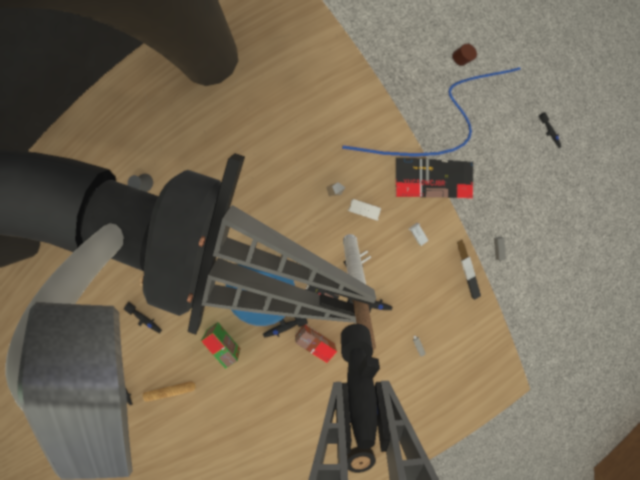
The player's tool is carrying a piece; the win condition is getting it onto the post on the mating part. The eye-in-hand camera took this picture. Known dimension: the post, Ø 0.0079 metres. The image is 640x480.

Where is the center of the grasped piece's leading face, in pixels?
[355, 334]
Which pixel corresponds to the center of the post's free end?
[367, 347]
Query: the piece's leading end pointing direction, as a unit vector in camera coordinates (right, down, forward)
[0.01, -0.43, 0.90]
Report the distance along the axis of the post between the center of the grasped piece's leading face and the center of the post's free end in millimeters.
0.4 mm
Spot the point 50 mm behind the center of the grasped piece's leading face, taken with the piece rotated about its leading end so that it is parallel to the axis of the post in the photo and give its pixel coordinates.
[366, 426]
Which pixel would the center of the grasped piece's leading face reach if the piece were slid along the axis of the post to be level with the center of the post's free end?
[355, 334]
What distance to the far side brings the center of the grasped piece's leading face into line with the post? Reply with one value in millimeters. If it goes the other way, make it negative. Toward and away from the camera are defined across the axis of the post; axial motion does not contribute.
9.5
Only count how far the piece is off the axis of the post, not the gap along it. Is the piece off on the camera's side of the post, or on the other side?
the camera's side
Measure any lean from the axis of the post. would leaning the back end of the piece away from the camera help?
yes
